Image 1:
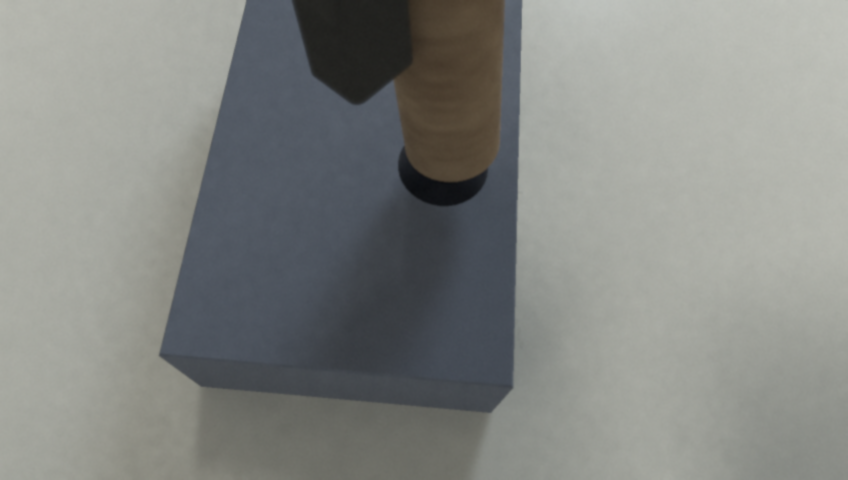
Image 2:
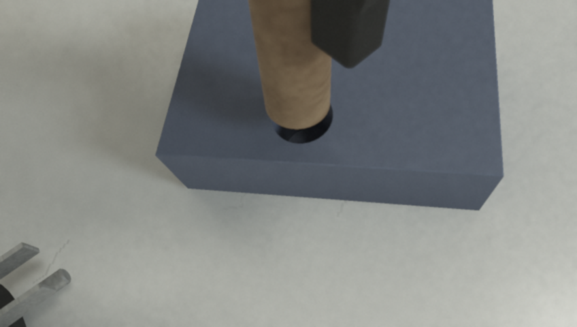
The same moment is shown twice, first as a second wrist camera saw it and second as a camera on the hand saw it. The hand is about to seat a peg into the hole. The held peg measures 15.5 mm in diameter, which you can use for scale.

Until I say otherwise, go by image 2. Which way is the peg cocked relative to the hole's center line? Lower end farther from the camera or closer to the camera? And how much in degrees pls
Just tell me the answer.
closer, 6°
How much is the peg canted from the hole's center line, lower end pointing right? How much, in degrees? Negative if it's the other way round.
-7
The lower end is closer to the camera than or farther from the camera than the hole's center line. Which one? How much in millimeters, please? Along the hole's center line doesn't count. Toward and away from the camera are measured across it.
closer, 1.1 mm
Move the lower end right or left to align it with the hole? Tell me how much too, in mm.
right, 0.5 mm
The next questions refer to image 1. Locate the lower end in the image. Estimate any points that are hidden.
[452, 149]
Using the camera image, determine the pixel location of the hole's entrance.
[443, 165]
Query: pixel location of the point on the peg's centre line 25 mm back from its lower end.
[444, 36]
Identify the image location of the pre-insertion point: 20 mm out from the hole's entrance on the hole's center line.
[453, 97]
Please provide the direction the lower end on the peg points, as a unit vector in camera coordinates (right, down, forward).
[0.09, 0.48, 0.87]
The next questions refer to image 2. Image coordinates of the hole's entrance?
[302, 116]
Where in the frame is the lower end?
[297, 107]
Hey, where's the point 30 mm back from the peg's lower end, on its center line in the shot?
[291, 6]
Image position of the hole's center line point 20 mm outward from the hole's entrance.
[290, 68]
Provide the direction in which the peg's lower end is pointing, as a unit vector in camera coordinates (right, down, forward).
[0.07, 0.52, 0.85]
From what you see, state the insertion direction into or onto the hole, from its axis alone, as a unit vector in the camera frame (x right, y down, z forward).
[0.16, 0.41, 0.90]
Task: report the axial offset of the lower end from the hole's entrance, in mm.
5.9 mm
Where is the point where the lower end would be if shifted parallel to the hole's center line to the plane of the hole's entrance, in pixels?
[300, 119]
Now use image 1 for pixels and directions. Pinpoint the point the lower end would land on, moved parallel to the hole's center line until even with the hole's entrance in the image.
[449, 167]
